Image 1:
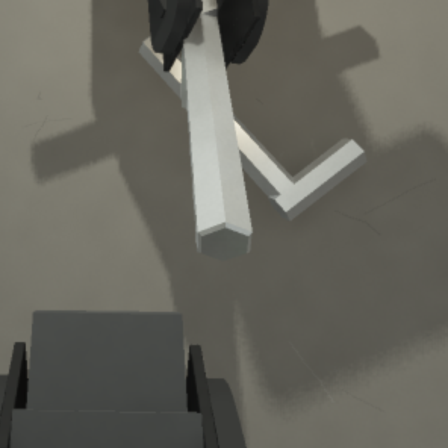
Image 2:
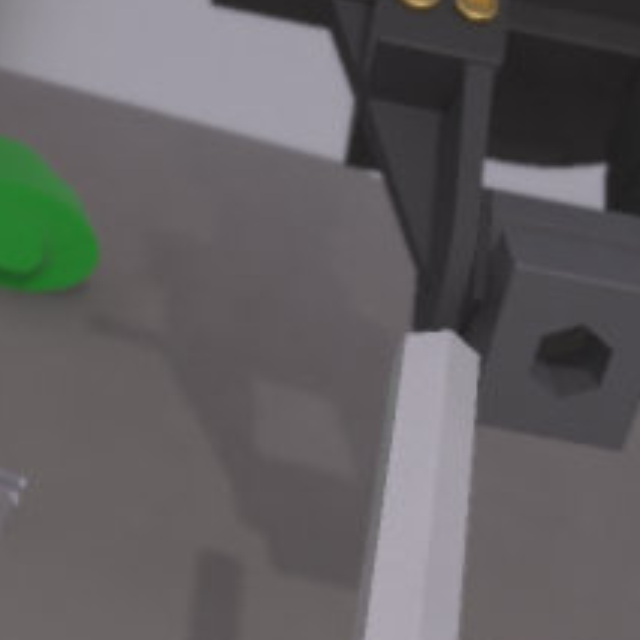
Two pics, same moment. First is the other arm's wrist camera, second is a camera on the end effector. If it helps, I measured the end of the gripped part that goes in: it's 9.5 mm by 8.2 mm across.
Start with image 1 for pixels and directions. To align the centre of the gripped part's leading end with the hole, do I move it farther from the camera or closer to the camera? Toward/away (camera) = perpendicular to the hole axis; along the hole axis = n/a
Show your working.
Image 1: tip at (224, 244), hole at (107, 325)
Image 2: tip at (436, 356), hole at (570, 362)
Let g be the gap along the axis, d the offset away from image 1's camera, and s the offset to the right in image 1
s ≈ 18.2 mm
In image 1 it looks 12.2 mm out along the axis: 0.98 g - 0.19 d + 0.02 s = 12.2
In image 2 it looks -5.8 mm out along the axis: 0.46 g + 0.66 d - 0.59 s = -5.8
Solving: g = 11.9 mm, d = -0.8 mm
Answer: farther
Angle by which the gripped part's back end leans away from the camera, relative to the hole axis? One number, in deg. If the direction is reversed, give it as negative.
21
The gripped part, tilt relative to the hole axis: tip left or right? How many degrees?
1 degree left
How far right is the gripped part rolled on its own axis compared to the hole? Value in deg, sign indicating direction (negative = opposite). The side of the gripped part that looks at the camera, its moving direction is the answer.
-5
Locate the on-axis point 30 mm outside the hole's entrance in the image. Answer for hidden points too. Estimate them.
(108, 148)
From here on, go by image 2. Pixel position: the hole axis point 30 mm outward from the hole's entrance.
(622, 497)
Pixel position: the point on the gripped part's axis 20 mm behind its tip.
(419, 501)
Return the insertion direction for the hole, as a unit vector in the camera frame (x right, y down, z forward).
[0.04, -0.48, 0.87]
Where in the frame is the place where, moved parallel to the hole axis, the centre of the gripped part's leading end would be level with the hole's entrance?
(429, 312)
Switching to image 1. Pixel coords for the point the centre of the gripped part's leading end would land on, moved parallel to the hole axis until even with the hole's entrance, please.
(231, 323)
